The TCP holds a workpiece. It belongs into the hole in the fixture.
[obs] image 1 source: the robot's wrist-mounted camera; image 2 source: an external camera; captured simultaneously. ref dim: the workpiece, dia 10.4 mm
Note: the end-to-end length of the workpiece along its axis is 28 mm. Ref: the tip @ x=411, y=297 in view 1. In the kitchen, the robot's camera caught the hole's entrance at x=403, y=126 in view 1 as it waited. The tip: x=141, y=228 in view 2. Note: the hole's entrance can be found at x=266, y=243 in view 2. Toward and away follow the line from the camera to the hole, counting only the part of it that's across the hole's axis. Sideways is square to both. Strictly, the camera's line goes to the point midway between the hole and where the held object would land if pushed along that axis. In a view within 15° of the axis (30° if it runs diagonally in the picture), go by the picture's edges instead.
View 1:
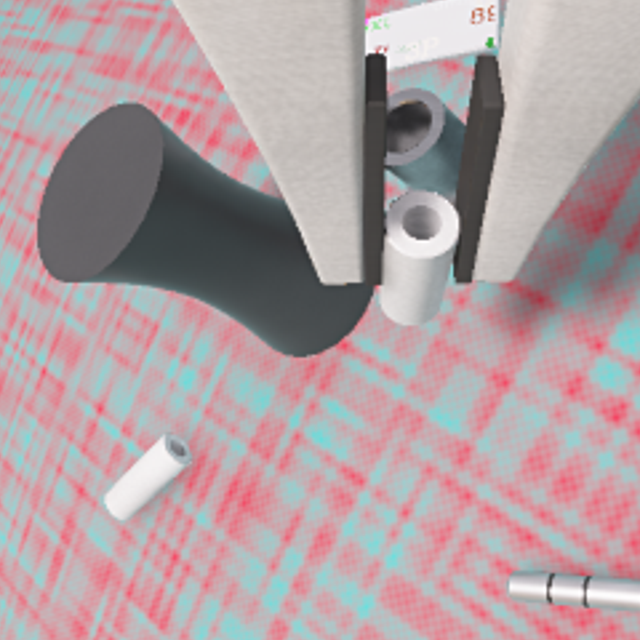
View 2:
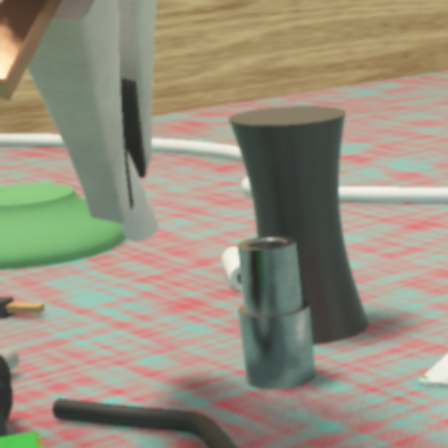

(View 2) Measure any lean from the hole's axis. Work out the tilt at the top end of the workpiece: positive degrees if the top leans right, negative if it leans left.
-10°
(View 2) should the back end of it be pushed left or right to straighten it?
right
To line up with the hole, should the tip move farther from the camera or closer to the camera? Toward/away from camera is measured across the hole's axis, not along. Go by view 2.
closer
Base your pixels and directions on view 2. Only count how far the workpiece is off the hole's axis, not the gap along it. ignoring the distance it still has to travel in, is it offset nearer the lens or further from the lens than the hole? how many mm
further from the lens, 12.3 mm
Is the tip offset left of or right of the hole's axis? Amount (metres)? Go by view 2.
left, 0.0352 m
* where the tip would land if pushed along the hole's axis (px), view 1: x=424, y=304
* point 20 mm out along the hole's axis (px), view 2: x=258, y=176
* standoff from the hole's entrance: 0.0048 m
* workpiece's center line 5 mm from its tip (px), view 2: x=135, y=216
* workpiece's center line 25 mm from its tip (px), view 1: x=420, y=232
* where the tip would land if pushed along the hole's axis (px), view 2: x=143, y=244
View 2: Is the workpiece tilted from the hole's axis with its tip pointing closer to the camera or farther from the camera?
farther
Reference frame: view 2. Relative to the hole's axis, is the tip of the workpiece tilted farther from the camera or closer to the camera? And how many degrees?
farther, 30 deg
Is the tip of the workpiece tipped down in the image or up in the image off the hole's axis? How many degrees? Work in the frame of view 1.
down, 24 deg
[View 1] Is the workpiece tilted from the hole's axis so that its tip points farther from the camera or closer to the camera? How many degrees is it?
farther, 22 deg
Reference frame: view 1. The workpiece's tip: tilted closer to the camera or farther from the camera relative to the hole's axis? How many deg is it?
farther, 22 deg
